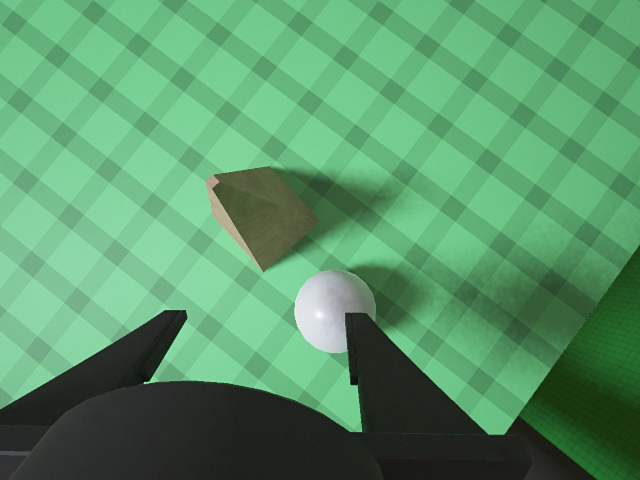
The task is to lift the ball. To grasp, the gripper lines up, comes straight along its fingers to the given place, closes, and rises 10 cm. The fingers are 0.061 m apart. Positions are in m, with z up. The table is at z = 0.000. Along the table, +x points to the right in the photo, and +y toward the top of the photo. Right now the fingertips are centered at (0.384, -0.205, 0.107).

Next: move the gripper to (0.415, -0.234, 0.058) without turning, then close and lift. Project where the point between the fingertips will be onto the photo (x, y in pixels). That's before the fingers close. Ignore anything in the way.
(338, 350)

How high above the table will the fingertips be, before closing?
0.058 m

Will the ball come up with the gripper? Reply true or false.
false

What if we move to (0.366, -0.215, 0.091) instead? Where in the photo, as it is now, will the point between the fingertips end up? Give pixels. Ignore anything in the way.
(231, 329)

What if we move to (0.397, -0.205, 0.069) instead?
(304, 300)
